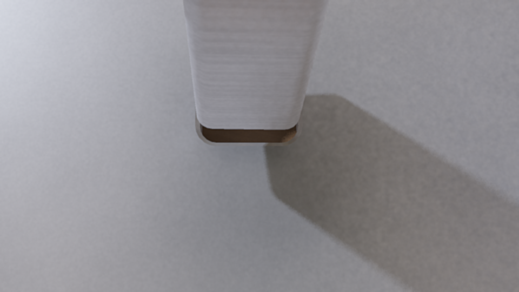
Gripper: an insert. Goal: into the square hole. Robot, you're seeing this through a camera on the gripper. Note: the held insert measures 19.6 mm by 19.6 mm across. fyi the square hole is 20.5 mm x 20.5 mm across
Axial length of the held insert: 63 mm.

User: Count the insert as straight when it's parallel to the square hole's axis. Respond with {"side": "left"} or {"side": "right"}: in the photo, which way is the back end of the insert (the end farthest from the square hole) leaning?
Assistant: {"side": "right"}

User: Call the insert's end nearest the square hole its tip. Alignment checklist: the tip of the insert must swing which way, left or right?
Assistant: right

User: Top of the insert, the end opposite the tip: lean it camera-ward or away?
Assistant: Camera-ward

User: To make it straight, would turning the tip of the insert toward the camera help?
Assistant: No

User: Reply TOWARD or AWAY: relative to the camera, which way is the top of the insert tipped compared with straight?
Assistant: AWAY

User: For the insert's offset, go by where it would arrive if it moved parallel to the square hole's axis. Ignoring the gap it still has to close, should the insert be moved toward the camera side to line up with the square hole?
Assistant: No

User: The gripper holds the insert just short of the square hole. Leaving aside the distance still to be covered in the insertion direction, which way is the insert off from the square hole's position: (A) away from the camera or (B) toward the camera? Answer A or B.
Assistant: B

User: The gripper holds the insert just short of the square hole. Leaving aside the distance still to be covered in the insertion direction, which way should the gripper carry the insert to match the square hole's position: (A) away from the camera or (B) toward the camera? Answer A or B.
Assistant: A
